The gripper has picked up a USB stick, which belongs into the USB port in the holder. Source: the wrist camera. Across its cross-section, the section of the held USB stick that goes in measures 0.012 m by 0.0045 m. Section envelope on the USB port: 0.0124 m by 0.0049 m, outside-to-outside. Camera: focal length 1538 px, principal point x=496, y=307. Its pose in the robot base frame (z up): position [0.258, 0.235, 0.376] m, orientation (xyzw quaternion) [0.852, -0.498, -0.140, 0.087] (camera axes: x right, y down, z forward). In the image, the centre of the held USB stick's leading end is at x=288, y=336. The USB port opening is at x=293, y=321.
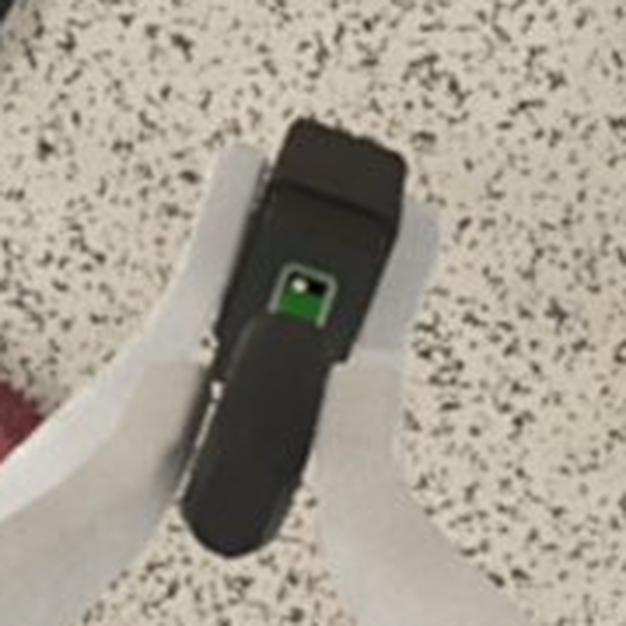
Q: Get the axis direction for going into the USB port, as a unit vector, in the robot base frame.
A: [0.00, 0.19, -0.98]

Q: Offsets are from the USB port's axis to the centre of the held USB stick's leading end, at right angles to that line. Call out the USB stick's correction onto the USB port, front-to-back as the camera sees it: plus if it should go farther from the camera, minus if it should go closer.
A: +2 mm

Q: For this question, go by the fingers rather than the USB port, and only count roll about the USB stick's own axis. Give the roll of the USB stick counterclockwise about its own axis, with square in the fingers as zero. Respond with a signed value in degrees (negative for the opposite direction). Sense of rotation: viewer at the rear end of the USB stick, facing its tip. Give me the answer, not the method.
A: -21

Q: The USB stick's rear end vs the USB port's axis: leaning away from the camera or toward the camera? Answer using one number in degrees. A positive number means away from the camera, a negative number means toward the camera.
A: 0

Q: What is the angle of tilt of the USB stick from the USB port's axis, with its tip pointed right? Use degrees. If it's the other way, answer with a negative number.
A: 1

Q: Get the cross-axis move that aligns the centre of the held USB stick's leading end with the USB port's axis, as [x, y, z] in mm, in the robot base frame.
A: [-1.8, -0.4, -0.1]
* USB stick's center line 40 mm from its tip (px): x=237, y=504
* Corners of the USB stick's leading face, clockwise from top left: x=287, y=284, x=324, y=298, x=290, y=387, x=253, y=374
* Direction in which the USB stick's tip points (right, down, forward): [-0.01, -0.36, 0.93]
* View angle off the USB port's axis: 23 degrees
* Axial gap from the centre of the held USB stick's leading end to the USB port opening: 9 mm
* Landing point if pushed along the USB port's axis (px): x=297, y=307
